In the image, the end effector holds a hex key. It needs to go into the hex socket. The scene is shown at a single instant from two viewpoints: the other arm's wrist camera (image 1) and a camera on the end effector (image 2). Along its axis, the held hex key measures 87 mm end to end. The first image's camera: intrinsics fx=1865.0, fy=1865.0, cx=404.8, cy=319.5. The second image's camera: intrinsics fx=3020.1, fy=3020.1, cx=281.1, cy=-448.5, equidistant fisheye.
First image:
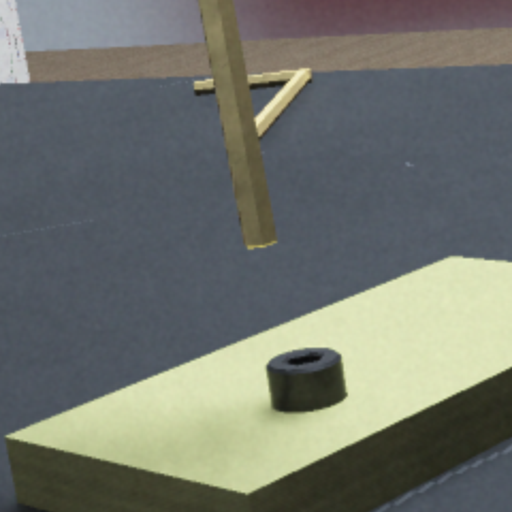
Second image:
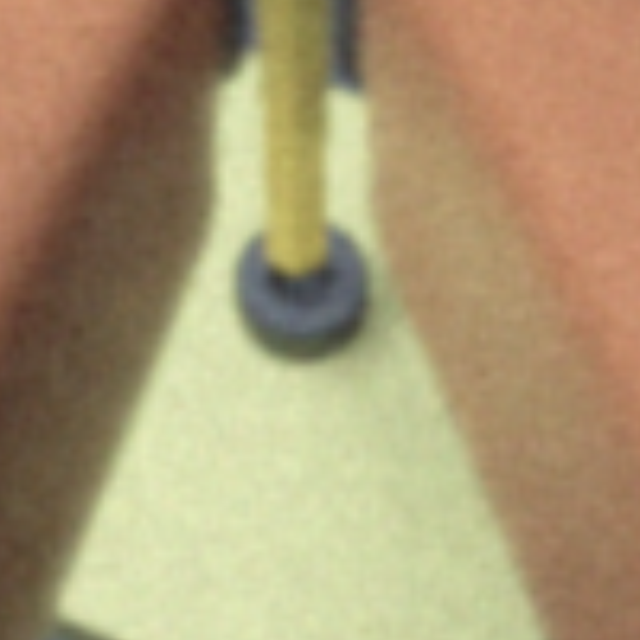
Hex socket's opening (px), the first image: (303, 358)
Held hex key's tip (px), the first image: (261, 244)
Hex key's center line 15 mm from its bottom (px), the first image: (235, 110)
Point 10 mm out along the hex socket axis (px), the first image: (290, 271)
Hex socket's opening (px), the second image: (301, 275)
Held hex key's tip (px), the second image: (296, 243)
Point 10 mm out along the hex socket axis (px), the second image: (302, 214)
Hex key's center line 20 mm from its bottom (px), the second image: (294, 116)
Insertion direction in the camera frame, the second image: [0.00, 0.58, 0.82]
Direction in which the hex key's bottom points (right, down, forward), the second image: [0.01, 0.54, 0.84]
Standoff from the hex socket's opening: 13 mm
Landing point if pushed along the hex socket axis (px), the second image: (295, 321)
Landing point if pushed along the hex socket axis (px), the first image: (278, 357)
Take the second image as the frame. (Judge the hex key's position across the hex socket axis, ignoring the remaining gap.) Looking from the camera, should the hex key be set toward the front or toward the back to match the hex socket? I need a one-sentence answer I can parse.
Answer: It should be set toward the back.
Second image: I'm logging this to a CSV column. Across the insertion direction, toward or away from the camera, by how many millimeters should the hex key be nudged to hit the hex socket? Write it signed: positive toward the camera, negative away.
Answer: -3
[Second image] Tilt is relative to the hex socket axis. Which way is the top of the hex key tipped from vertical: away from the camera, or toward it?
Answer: toward
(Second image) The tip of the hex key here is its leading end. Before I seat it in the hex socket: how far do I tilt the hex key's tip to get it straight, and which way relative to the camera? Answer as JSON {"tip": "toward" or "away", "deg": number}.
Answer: {"tip": "toward", "deg": 2}
